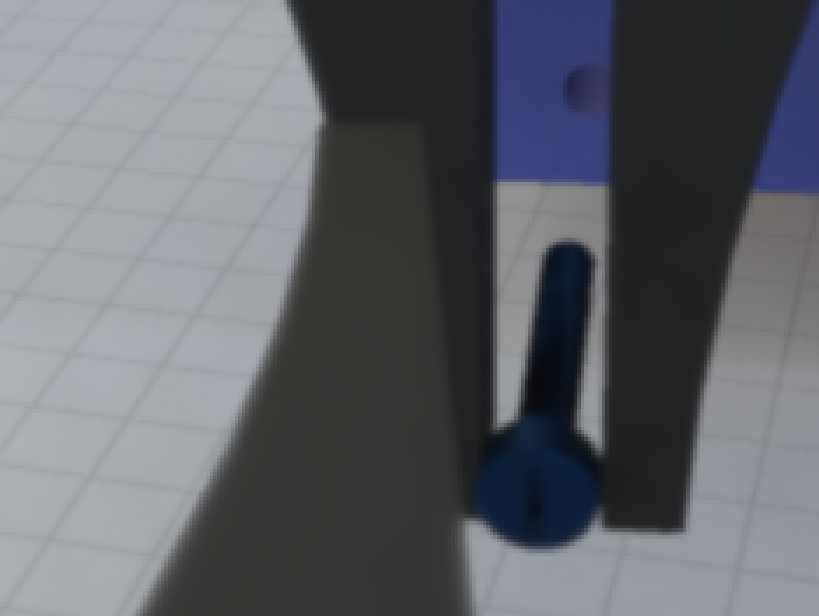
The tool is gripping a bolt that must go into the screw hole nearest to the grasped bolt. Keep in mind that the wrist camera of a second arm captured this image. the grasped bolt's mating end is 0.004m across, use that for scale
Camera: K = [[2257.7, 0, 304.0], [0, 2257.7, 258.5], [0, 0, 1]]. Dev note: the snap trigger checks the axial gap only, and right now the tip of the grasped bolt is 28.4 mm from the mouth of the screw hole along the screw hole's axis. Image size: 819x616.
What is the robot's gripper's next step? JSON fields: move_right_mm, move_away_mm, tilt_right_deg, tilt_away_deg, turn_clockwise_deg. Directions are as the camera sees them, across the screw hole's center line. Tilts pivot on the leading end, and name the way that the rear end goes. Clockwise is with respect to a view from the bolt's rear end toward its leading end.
{"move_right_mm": 0.0, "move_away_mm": 0.0, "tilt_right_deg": 0, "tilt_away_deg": 0, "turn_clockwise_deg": 0}
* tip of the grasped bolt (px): (569, 262)
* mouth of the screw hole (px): (592, 91)
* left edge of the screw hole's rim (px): (563, 87)
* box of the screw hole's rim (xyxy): [563, 64, 622, 118]
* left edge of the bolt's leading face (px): (541, 258)
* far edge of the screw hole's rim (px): (588, 117)
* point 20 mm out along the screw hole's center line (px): (576, 206)
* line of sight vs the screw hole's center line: 25.5°
